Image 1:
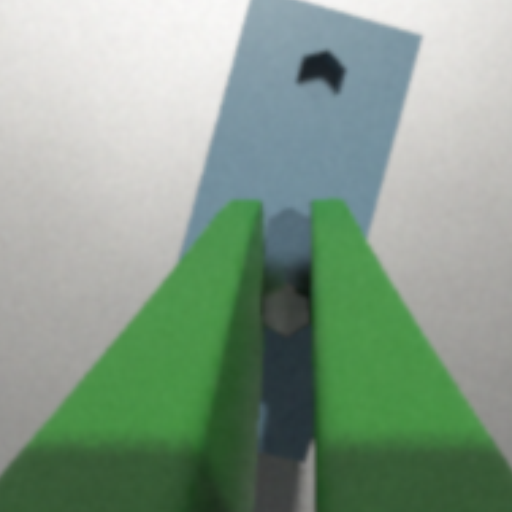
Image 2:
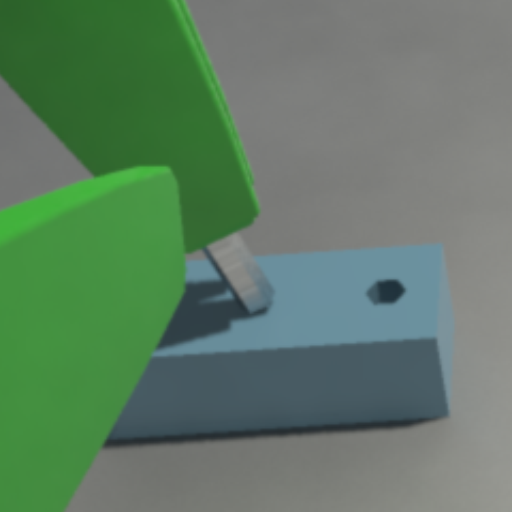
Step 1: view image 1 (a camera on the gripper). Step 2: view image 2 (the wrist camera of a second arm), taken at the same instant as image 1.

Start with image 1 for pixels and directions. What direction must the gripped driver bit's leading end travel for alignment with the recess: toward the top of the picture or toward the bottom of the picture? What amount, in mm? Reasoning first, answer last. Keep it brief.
Tip at (289, 228), recess at (321, 75)
Gap along the axis ≈ 0.9 mm
Pushed straight in, it lands at (289, 228)
Its miss has a component of 153.2 px toward the bottom of the picture
Scale that way ≈ 7.08 px/mm
Offset = 153.2 / 7.08 = 21.6 mm
Final answer: Up, 21.6 mm
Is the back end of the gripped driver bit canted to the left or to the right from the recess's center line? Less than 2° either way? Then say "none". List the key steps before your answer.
Tip at (289, 228)
30 mm back along its center line: (286, 301)
If it were straight, that would be at (311, 236)
The difference has a component of 24.5 px to the left
At about 8.69 px/mm, that's 24.5 / 8.69 = 2.8 mm
Its back end leans asin(2.8 / 30) = 5° that way, so its tip points to the right
Final answer: Left
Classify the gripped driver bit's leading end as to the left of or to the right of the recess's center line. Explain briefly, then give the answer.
Tip at (289, 228), recess at (321, 75)
Gap along the axis ≈ 0.9 mm
Pushed straight in, it lands at (289, 228)
Its miss has a component of 32.3 px to the left
Scale that way ≈ 7.06 px/mm
Offset = 32.3 / 7.06 = 4.6 mm
Final answer: Left
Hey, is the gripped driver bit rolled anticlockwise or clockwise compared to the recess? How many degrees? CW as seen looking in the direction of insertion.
Anticlockwise, 17°
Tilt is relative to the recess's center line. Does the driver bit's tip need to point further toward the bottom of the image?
Yes
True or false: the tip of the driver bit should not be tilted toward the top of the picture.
True
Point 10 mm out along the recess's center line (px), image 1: (329, 67)
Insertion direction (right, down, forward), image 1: [-0.11, -0.05, 0.99]
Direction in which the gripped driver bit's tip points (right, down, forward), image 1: [-0.01, -0.30, 0.96]
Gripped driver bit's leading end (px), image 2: (259, 301)
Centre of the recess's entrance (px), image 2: (385, 291)
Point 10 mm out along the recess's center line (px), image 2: (377, 248)
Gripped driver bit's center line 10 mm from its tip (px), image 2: (232, 260)
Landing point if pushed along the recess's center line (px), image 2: (260, 305)
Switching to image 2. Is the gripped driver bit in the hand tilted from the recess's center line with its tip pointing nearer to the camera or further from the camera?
Nearer
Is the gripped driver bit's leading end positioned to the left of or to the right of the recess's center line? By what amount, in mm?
Left, 21.6 mm
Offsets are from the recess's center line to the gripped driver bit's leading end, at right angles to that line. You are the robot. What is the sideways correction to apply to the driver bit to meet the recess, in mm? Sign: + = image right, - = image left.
+21.6 mm
